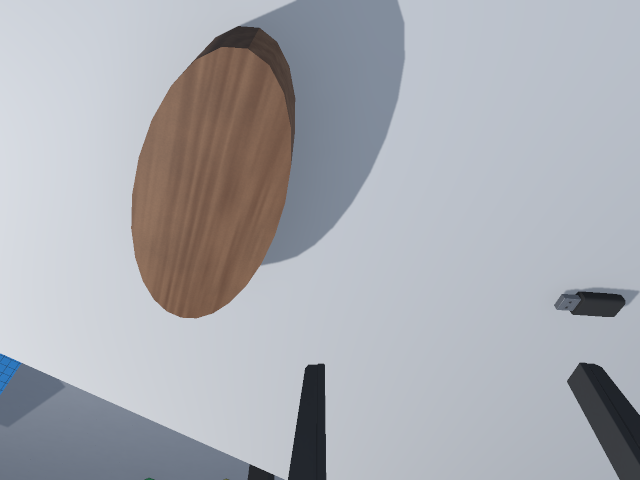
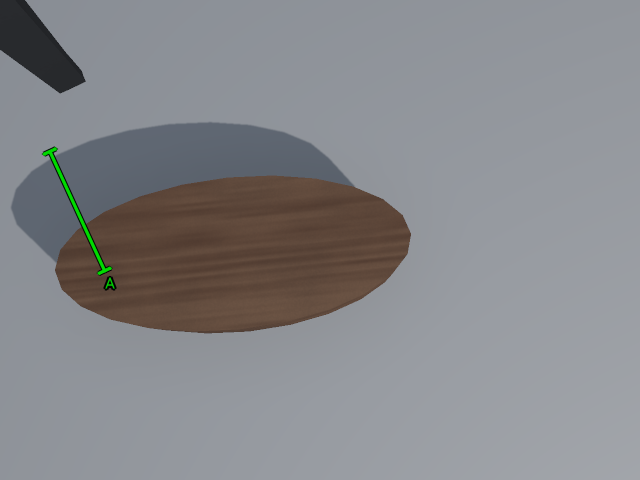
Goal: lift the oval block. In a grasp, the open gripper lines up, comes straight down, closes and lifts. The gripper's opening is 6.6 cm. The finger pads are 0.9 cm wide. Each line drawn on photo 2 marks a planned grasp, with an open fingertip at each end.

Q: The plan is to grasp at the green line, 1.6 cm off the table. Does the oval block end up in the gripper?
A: No.
